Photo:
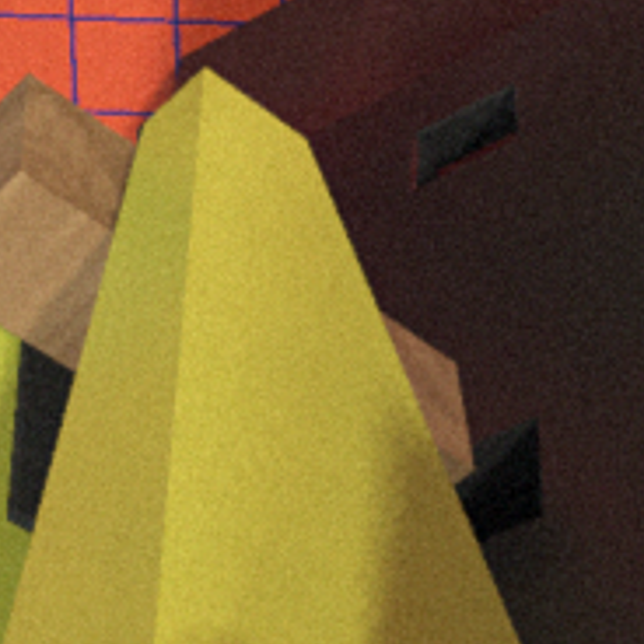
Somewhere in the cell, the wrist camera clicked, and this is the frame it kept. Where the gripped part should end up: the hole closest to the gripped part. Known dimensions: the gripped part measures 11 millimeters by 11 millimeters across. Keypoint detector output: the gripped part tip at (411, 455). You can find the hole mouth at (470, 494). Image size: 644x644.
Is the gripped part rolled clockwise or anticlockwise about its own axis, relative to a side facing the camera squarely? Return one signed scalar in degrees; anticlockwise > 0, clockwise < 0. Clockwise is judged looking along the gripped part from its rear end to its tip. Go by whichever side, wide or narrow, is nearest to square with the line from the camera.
-33

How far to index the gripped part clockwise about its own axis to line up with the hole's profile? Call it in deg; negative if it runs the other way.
0

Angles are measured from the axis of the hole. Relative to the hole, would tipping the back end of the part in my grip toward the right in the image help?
Yes

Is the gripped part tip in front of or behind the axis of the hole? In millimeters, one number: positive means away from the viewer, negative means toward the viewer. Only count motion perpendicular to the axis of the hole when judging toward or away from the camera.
0.6

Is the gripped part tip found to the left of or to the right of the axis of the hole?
left

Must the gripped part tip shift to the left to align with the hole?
no

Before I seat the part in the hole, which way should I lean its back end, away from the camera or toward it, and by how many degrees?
Away from the camera, by 5 degrees.

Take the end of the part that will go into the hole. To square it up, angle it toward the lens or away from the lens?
Toward the lens

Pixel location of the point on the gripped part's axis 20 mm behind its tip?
(213, 326)

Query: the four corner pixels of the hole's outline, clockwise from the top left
(406, 476), (533, 420), (539, 513), (404, 571)

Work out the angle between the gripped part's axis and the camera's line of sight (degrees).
56°

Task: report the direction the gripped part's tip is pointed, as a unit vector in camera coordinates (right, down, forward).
[0.74, 0.53, 0.42]

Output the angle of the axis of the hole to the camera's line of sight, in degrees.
57°

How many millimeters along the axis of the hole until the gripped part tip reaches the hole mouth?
5.3 mm

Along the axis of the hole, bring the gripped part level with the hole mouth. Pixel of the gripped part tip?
(447, 505)

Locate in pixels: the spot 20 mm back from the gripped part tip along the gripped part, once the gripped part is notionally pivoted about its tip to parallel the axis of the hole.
(270, 256)
